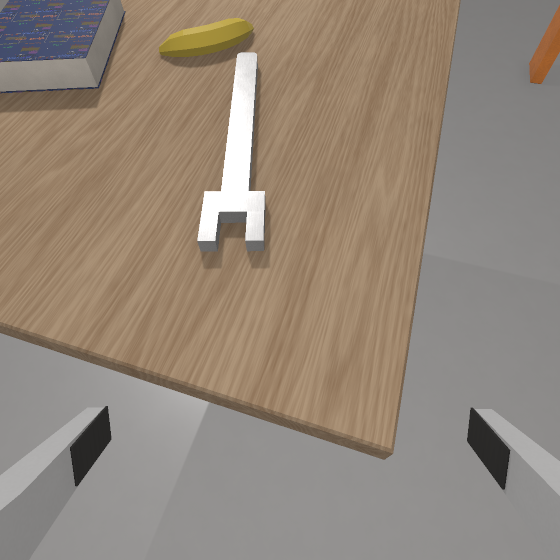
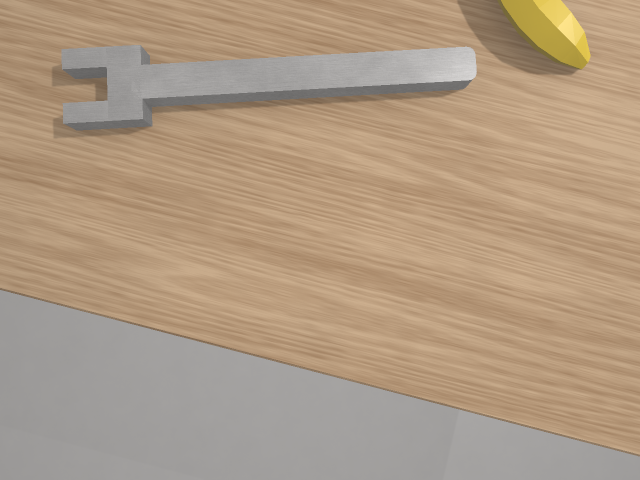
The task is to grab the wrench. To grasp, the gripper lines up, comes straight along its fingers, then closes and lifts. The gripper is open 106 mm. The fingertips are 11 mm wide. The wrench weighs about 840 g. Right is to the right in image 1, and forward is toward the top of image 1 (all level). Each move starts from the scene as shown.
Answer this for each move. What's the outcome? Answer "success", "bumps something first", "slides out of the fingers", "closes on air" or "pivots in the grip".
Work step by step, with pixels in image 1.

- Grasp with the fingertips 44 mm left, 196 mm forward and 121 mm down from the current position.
Open fingertips: (169, 212) and (296, 211)
Their height above the table: 11 mm
Way in: clear.
The fingers overlap it by 9 mm from their tips.
Width at the pads: 51 mm
Once gripped, the pads press on it head-on.
Weight: about 840 g
Center of mass: (240, 142)
That's more twist than the pads can resist.
Answer: pivots in the grip

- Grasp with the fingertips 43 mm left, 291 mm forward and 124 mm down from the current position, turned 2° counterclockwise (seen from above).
Open fingertips: (186, 143) and (294, 139)
Their height above the table: 9 mm
Way in: clear.
The fingers overlap it by 13 mm from their tips.
Width at the pads: 23 mm
Once gripped, the pads press on it head-on.
Weight: about 840 g
Center of mass: (240, 142)
The pads can hold that.
Answer: success

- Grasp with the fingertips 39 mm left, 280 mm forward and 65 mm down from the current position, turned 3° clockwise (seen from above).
Open fingertips: (174, 88) and (300, 90)
Their height above the table: 68 mm
Way in: clear.
Between the pads: nothing. They close 71 mm to the side of it.
Answer: closes on air

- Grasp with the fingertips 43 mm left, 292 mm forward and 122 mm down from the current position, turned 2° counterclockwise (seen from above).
Open fingertips: (186, 141) and (294, 138)
Their height above the table: 10 mm
Way in: clear.
The fingers overlap it by 11 mm from their tips.
Width at the pads: 23 mm
Once gripped, the pads press on it head-on.
Weight: about 840 g
Center of mass: (240, 142)
The pads can hold that.
Answer: success

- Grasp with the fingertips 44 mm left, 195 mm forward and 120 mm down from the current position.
Open fingertips: (169, 213) and (296, 212)
Their height above the table: 12 mm
Way in: clear.
The fingers overlap it by 8 mm from their tips.
Width at the pads: 51 mm
Once gripped, the pads press on it head-on.
Weight: about 840 g
Center of mass: (240, 142)
That's more twist than the pads can resist.
Answer: pivots in the grip
